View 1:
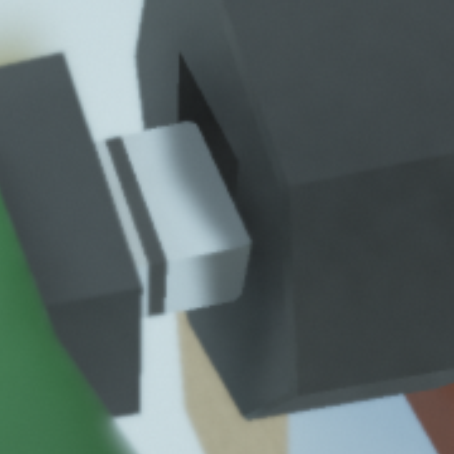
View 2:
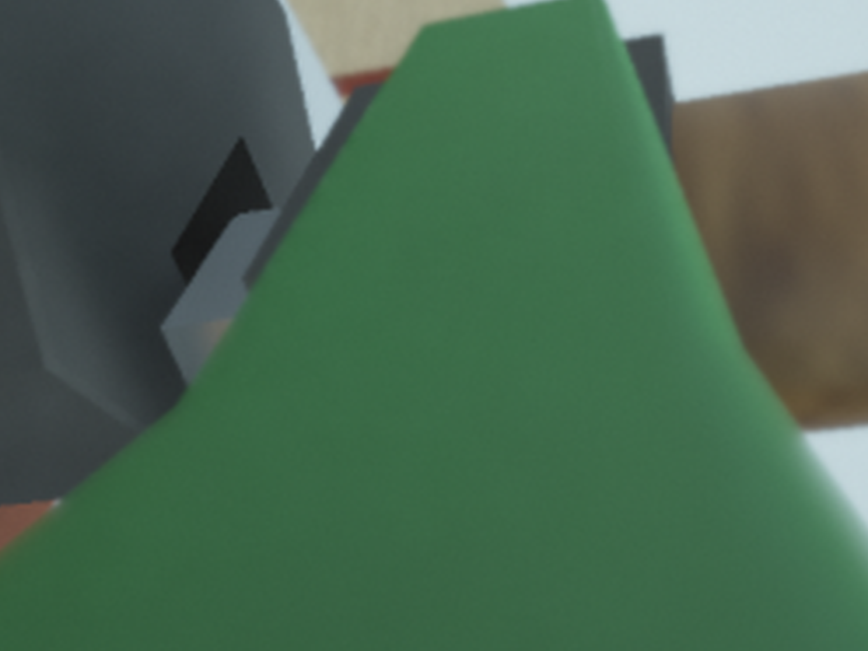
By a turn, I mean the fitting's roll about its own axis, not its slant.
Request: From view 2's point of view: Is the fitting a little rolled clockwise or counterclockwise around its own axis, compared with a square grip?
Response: Clockwise
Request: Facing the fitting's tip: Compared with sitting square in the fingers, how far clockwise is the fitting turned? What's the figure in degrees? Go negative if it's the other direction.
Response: -11
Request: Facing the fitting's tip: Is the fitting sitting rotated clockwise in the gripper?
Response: No
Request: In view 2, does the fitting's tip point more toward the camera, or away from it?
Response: Away
